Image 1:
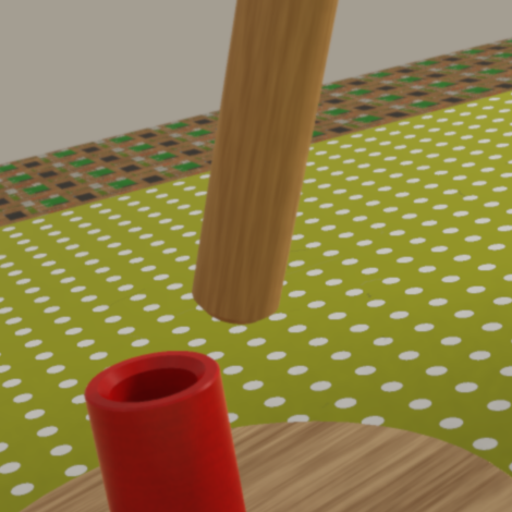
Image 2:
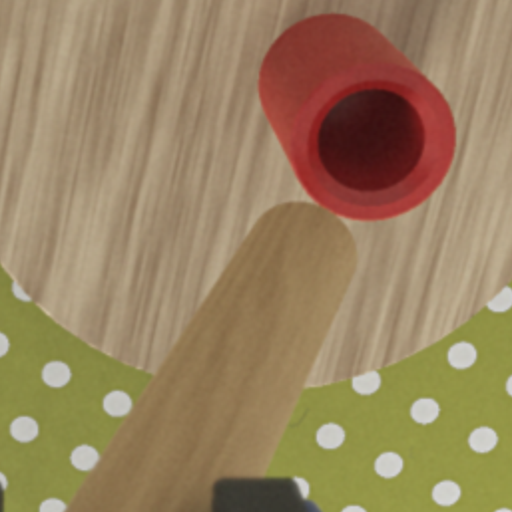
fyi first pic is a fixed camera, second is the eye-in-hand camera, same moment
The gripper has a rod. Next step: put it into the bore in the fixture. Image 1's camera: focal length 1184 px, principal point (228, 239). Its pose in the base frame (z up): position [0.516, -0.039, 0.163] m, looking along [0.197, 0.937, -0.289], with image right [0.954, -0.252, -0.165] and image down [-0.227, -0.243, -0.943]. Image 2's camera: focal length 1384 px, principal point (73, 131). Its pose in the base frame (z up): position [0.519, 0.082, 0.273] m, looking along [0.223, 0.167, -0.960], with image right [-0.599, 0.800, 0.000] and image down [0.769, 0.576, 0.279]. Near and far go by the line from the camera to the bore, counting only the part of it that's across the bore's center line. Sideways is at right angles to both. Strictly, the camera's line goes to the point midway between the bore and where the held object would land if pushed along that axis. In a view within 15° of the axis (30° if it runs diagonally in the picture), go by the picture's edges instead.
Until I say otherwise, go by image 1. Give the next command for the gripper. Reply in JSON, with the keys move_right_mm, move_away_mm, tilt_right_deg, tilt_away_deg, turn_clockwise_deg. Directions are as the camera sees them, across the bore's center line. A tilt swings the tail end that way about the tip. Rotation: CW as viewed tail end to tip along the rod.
{"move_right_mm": -16.1, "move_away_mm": -1.2, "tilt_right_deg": -17, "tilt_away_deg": 13, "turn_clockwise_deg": 0}
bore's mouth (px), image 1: (151, 377)
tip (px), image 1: (233, 306)
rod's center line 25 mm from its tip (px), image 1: (256, 175)
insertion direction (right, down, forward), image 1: [0.16, 0.94, 0.29]
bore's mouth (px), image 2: (373, 144)
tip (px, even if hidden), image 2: (305, 247)
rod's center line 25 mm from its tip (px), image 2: (262, 323)
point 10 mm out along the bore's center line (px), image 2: (389, 165)
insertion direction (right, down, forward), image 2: [0.00, -0.28, 0.96]
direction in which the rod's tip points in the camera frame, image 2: [0.35, -0.30, 0.89]
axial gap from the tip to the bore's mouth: 0.009 m
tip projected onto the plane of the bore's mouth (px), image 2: (294, 223)
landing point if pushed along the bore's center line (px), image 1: (242, 357)
